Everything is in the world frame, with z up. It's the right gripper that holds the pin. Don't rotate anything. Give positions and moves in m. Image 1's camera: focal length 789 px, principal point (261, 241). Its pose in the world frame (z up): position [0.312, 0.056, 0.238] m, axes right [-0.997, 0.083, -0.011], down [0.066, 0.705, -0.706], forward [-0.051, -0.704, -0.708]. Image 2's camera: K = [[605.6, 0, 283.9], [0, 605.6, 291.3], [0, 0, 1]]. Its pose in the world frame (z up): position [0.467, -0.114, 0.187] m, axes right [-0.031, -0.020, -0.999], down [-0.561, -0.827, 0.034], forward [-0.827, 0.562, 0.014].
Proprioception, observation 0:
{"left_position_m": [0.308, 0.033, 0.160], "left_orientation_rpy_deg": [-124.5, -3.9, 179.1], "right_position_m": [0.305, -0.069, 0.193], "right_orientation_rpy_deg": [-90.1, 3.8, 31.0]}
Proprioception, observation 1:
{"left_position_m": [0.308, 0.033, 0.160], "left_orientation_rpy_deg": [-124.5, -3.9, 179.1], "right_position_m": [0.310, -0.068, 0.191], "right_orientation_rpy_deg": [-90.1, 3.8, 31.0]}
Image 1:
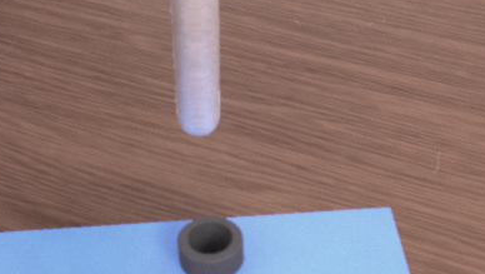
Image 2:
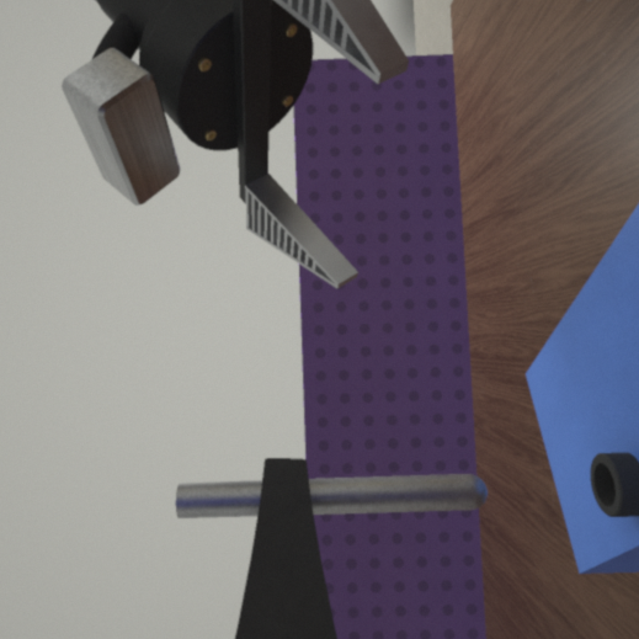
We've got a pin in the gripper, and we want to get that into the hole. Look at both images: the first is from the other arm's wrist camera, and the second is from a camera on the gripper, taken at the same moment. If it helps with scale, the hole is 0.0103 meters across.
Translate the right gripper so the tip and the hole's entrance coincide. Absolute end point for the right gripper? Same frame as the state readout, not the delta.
[0.309, -0.067, 0.162]
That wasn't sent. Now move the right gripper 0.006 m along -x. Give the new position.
[0.304, -0.068, 0.191]
